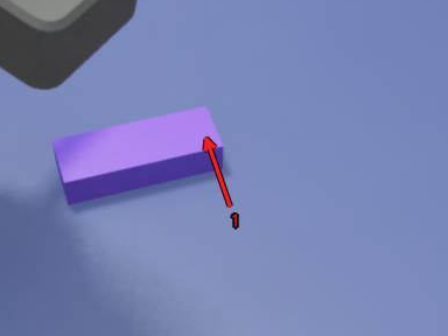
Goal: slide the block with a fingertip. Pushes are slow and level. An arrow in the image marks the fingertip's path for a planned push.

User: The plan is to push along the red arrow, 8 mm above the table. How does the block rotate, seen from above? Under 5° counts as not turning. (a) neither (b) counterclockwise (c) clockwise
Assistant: b
